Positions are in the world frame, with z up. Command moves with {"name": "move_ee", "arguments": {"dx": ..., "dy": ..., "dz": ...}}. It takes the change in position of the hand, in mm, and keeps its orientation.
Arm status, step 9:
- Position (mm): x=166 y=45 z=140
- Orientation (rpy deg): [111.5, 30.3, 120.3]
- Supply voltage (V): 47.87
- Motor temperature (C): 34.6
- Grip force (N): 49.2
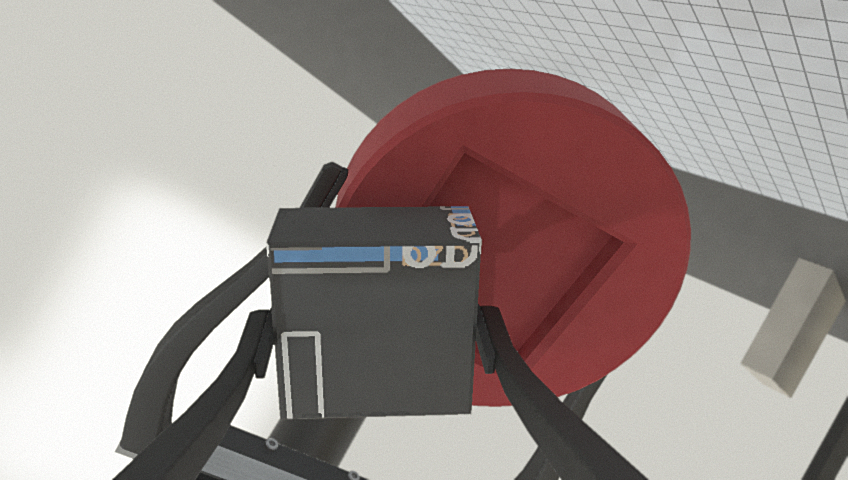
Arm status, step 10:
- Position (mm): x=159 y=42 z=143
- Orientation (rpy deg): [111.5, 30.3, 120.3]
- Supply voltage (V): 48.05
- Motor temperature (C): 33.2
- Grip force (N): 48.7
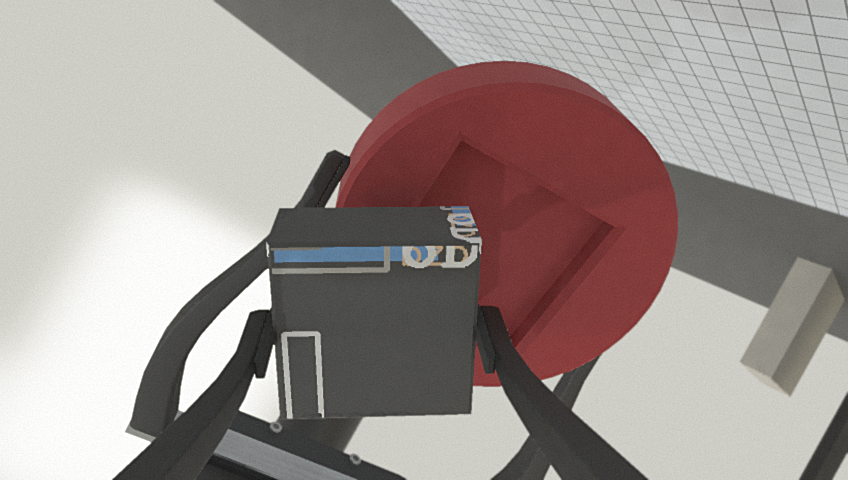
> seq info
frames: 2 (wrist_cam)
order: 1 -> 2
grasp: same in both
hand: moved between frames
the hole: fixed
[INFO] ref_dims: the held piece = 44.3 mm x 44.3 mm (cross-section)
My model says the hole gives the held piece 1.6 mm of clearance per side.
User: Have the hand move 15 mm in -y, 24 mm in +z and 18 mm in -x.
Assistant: {"name": "move_ee", "arguments": {"dx": -18, "dy": -15, "dz": 24}}
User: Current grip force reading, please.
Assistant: 48.7 N
